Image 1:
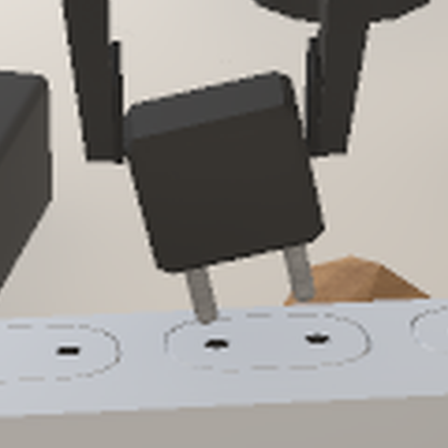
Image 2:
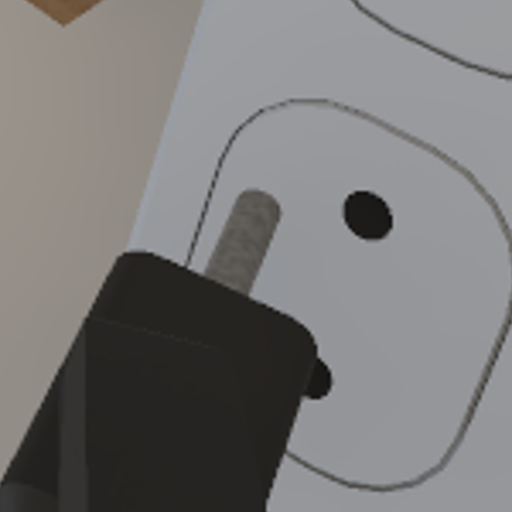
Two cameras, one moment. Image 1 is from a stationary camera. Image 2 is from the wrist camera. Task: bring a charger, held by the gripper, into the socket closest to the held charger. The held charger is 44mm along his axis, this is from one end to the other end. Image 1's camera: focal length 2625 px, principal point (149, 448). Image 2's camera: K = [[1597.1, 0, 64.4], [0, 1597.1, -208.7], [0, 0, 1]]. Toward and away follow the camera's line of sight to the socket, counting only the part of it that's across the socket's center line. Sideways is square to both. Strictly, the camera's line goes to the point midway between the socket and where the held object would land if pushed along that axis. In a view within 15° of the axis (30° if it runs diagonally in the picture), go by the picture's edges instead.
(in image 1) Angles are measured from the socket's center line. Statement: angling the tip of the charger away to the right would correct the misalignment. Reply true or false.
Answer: false

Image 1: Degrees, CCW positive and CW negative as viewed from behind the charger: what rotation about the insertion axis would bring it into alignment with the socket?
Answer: 3.4°

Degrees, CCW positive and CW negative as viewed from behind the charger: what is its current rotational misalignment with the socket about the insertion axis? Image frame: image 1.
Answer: -3.4°

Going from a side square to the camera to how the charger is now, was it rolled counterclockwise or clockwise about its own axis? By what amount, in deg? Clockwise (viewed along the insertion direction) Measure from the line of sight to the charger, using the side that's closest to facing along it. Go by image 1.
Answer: Clockwise, 2.6°

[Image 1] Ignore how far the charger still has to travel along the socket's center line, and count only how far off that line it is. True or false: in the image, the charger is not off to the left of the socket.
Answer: False

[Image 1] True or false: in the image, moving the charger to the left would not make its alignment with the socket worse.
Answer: False

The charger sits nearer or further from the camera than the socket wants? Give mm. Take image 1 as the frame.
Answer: Further, 9.2 mm.

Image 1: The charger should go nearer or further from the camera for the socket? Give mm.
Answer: Nearer, 9.2 mm.

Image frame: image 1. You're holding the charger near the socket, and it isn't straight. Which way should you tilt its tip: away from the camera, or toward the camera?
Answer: toward
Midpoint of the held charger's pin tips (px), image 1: (256, 308)
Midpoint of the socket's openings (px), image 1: (267, 341)
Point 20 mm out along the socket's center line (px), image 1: (266, 239)
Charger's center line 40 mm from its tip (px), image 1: (211, 124)
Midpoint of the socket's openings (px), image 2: (337, 297)
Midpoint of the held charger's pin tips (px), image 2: (234, 271)
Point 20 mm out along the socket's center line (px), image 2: (252, 399)
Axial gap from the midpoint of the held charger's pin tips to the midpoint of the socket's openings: 3.5 mm
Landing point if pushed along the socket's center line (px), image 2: (249, 256)
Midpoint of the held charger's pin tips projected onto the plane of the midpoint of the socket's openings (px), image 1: (256, 325)

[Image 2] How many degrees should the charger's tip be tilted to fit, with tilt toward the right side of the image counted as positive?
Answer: 14.9°

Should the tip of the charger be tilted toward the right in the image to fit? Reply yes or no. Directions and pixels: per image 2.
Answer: yes
